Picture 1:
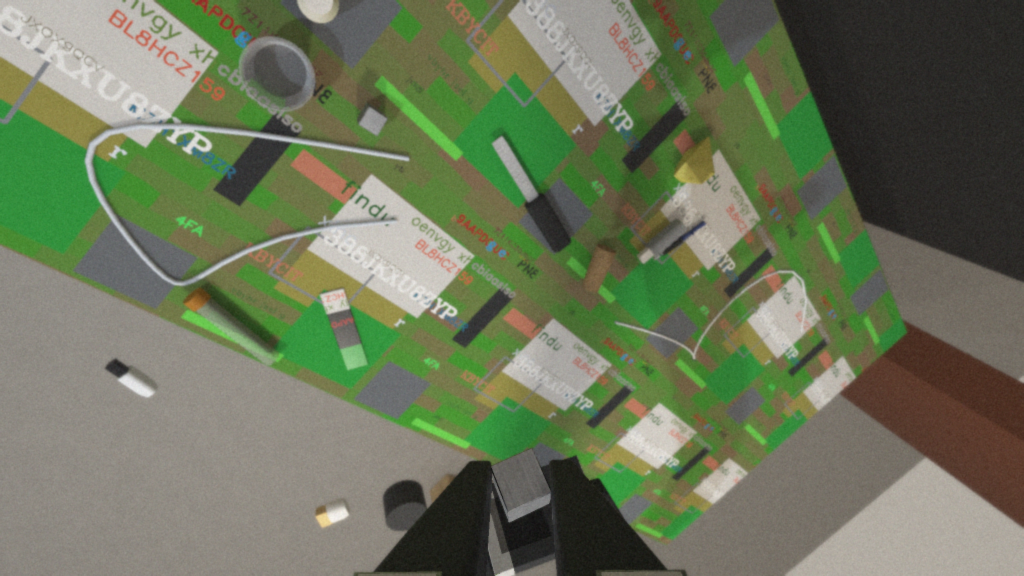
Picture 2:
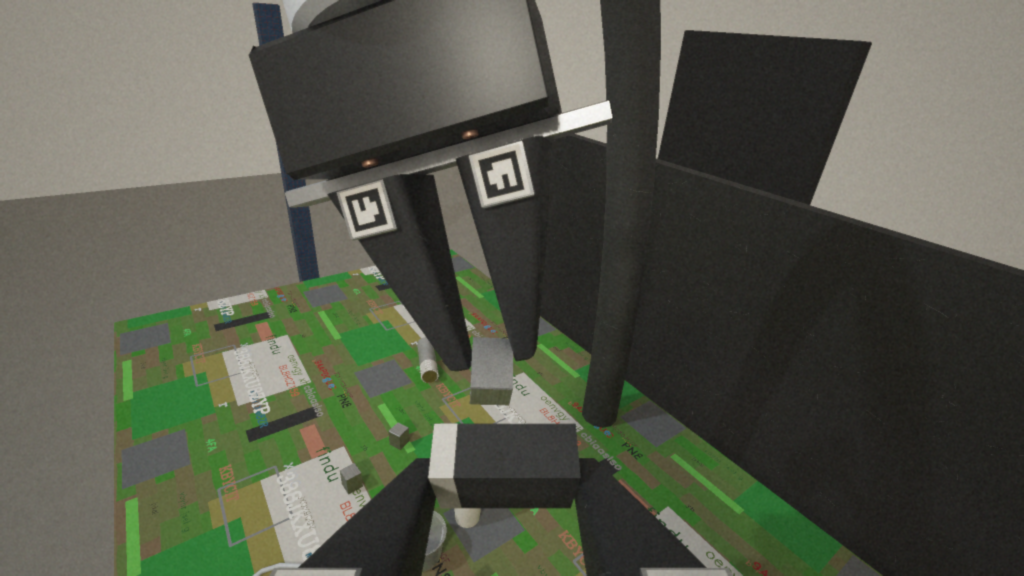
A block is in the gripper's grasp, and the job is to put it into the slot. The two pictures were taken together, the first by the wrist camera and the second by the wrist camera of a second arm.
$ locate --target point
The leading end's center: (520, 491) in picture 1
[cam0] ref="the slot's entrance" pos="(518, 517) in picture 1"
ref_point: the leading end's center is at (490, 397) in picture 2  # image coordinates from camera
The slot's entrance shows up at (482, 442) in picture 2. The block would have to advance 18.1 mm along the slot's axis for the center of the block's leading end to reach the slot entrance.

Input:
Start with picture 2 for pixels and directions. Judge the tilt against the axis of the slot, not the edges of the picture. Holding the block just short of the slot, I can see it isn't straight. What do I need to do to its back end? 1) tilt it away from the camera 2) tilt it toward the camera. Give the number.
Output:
1
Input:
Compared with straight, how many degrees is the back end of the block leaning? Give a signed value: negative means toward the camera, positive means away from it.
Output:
-4°
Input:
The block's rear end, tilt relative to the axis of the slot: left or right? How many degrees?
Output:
1° left
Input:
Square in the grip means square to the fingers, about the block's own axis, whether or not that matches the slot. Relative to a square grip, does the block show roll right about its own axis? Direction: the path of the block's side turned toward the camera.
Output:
Yes
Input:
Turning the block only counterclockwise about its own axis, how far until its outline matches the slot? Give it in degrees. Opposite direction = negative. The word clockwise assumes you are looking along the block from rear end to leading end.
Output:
-5
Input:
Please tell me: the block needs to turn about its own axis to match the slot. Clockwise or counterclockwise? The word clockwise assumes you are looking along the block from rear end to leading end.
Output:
Clockwise
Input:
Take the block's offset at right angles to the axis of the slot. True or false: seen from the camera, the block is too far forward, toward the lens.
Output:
False
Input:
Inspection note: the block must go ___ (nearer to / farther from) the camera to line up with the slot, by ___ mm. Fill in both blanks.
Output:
Nearer to, 4 mm
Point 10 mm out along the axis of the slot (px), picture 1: (518, 511)
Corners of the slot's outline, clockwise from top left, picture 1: (487, 499), (534, 483), (552, 535), (501, 554)
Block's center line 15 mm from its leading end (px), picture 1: (520, 482)
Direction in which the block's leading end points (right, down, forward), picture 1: [0.01, 0.55, 0.83]
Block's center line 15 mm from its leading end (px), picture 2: (491, 359)
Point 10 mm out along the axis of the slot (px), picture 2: (483, 413)
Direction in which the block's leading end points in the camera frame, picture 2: [0.01, 0.81, -0.59]
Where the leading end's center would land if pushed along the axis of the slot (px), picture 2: (489, 447)
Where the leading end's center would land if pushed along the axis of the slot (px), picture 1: (521, 504)
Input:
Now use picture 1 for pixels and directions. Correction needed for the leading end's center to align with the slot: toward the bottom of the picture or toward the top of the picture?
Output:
Down
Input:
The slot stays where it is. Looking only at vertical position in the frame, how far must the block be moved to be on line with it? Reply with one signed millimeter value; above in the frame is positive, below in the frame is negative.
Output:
-4 mm
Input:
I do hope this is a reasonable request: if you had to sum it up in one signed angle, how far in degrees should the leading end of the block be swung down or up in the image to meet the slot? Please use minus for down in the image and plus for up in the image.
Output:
-4°
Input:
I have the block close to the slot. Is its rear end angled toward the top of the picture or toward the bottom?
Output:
Bottom
